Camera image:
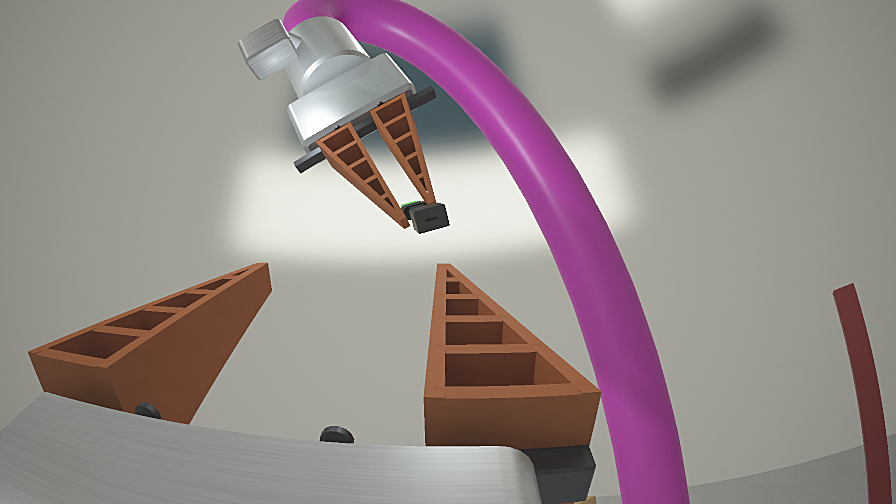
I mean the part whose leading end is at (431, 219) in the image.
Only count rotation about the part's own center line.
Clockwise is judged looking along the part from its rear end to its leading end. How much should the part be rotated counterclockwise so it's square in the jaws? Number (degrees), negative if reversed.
-15.1
